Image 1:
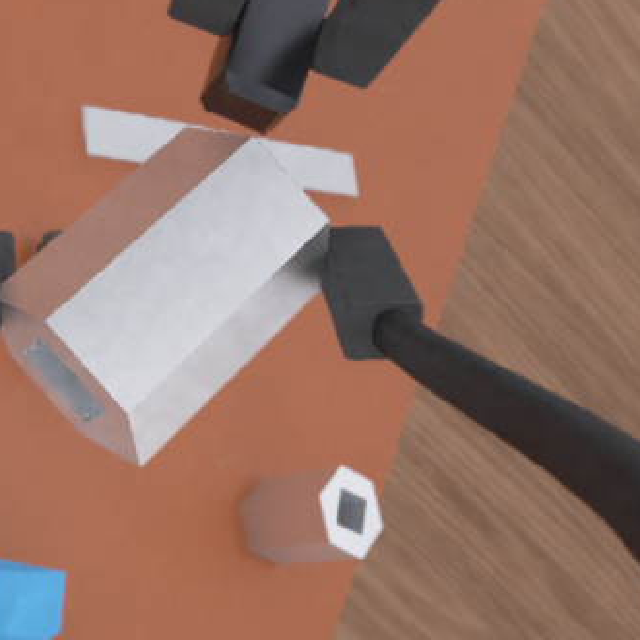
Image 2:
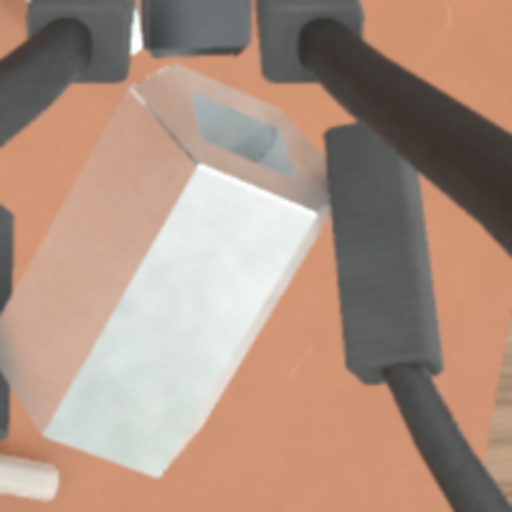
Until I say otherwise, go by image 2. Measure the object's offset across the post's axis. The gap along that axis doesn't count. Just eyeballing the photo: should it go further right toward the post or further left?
It should go further left.
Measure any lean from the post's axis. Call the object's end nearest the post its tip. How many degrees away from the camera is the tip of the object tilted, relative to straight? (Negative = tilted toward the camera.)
4°
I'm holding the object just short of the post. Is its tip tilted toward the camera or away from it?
Away from the camera.
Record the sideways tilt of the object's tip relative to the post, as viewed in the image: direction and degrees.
Right, 28°
